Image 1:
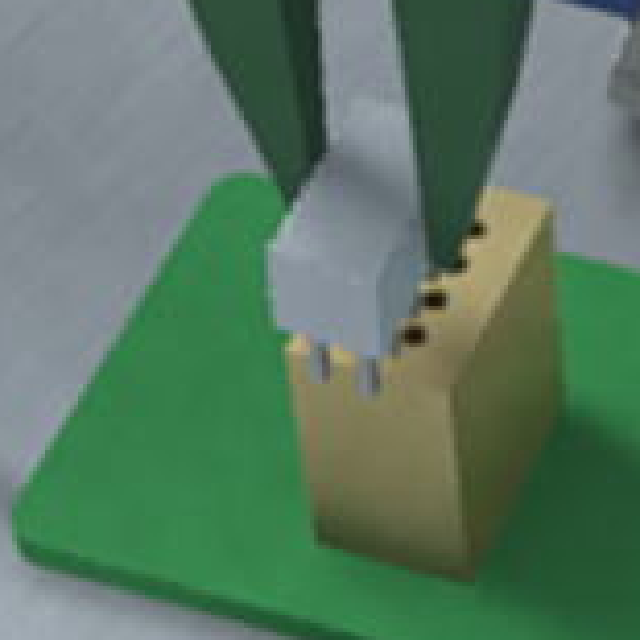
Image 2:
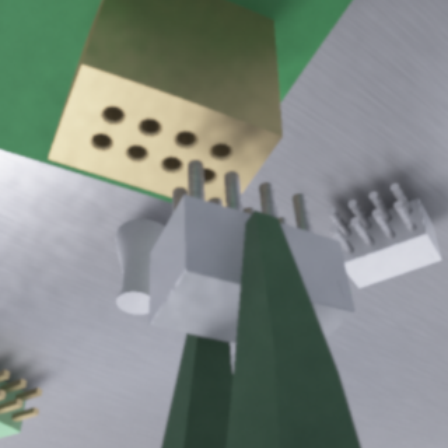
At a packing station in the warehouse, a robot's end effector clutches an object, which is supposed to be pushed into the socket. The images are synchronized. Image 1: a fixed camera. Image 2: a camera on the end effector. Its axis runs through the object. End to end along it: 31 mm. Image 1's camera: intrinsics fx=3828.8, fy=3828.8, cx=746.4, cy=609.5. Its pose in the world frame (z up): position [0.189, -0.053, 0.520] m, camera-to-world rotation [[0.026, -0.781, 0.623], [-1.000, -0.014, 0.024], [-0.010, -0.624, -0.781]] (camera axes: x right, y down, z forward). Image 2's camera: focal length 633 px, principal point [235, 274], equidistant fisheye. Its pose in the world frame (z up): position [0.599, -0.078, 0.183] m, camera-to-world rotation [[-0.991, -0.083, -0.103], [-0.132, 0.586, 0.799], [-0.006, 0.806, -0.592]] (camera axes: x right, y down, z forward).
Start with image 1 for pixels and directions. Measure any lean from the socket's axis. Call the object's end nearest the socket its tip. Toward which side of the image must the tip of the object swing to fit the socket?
Right
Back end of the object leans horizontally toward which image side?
Right
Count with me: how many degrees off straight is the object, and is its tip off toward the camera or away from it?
4 degrees, away from the camera.
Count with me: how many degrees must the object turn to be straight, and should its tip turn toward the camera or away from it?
4 degrees, toward the camera.
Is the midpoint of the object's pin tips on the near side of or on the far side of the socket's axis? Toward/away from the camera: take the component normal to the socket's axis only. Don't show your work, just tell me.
near side
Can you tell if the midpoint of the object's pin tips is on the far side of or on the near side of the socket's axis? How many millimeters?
near side, 16 mm
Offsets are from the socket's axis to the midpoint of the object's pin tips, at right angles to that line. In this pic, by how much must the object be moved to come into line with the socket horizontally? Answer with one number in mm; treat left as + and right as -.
-8 mm
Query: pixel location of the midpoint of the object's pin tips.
[376, 324]
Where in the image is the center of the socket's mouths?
[421, 274]
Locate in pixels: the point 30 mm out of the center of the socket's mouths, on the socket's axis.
[405, 136]
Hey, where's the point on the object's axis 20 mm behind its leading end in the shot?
[370, 239]
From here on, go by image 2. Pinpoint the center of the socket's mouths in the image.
[161, 146]
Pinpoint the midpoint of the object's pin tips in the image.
[240, 195]
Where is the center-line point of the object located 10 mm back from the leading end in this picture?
[243, 230]
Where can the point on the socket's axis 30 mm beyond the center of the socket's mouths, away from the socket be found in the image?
[147, 259]
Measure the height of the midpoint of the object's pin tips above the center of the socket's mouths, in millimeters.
7 mm
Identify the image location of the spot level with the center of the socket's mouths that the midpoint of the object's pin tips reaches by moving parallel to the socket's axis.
[240, 170]
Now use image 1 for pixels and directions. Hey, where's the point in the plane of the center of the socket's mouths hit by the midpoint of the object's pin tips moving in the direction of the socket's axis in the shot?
[380, 356]
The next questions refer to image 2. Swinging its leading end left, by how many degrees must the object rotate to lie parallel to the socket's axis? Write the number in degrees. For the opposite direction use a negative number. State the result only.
-4
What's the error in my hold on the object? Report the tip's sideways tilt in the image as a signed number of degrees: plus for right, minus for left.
-4°
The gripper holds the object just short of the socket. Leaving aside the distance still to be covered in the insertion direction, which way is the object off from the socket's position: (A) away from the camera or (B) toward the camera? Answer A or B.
A
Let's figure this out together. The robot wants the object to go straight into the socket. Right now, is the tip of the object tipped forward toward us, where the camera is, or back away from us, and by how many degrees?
Back away from us, 3 degrees.
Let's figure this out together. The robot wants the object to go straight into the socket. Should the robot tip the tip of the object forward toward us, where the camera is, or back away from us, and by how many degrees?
Forward toward us, 3 degrees.
